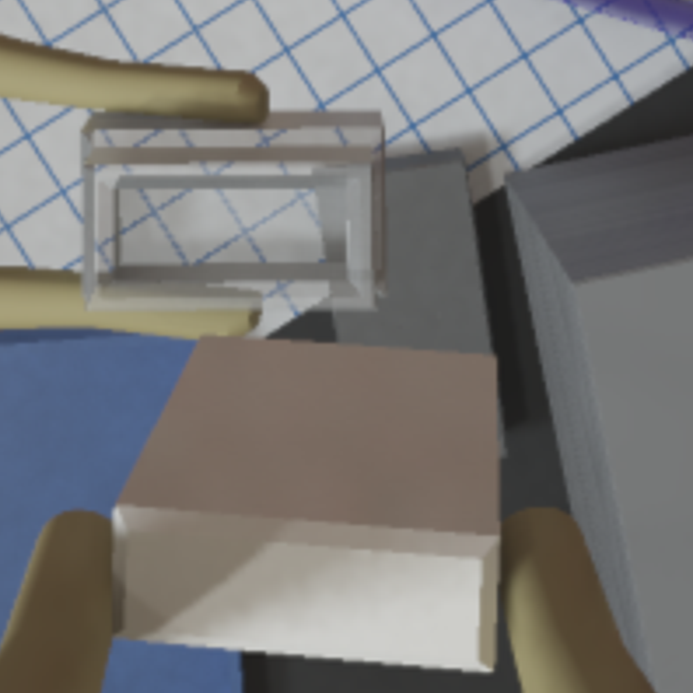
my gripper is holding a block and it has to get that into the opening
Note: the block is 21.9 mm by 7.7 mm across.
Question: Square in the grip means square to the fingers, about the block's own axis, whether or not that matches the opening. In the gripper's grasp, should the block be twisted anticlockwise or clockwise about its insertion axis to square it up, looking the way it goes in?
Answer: Anticlockwise
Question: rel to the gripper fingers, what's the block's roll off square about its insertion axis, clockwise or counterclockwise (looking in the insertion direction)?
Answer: clockwise
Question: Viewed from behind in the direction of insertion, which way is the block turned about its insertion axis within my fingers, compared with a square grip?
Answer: Clockwise
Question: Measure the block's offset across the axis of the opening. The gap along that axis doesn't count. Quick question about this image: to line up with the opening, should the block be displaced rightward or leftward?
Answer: It should be displaced leftward.
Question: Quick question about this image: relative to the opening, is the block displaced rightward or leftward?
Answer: It's displaced rightward.
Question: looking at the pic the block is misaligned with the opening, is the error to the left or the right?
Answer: to the right
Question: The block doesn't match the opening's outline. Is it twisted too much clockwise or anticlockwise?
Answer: clockwise
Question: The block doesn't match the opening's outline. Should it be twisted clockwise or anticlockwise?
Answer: anticlockwise
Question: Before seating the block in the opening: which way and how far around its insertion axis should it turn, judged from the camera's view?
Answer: counterclockwise 3°
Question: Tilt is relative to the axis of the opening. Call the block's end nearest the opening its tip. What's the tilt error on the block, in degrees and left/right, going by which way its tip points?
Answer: 5° right
